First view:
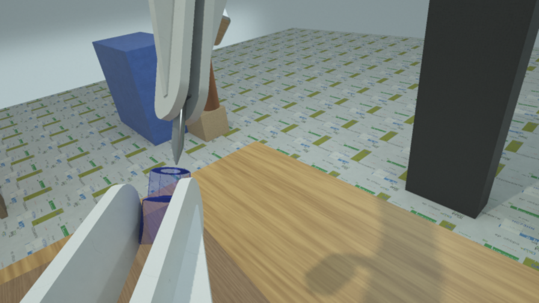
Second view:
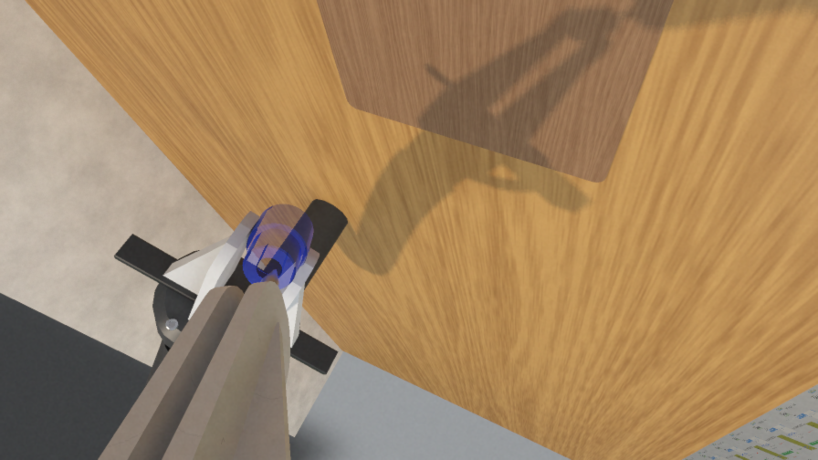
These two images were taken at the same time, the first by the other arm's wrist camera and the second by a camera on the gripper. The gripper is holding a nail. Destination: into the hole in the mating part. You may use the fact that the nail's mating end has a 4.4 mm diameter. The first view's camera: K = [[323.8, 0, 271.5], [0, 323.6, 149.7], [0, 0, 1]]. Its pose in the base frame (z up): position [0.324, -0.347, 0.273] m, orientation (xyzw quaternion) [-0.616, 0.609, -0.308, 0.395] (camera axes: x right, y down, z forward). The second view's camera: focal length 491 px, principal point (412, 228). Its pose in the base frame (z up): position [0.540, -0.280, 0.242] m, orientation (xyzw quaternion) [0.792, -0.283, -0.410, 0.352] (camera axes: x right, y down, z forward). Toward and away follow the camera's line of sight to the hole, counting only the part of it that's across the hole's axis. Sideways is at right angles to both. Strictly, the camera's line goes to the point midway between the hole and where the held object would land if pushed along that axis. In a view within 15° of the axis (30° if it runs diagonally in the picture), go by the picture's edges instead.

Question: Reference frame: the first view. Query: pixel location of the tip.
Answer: (176, 164)
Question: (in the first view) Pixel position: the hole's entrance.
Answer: (170, 171)
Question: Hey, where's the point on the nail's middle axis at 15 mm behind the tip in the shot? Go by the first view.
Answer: (178, 124)
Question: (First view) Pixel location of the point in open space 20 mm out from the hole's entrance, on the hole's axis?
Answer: (174, 116)
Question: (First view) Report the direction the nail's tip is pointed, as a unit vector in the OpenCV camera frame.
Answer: [0.02, 0.96, -0.28]
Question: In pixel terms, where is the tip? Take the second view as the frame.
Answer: (275, 270)
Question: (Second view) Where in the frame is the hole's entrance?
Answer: (269, 269)
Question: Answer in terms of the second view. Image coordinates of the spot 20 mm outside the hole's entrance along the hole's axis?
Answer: (250, 315)
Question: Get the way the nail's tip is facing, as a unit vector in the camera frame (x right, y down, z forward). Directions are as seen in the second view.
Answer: [-0.06, -0.43, 0.90]
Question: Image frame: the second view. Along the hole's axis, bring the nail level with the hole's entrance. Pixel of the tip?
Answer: (277, 264)
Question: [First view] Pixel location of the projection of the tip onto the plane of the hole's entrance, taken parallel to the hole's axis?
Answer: (175, 172)
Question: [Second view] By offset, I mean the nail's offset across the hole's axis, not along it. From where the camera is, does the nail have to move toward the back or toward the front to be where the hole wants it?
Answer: back
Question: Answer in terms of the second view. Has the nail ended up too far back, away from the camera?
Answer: No
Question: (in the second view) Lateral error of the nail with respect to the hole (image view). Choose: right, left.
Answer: Right
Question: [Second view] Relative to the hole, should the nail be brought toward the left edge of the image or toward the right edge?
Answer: It should be brought toward the left edge.
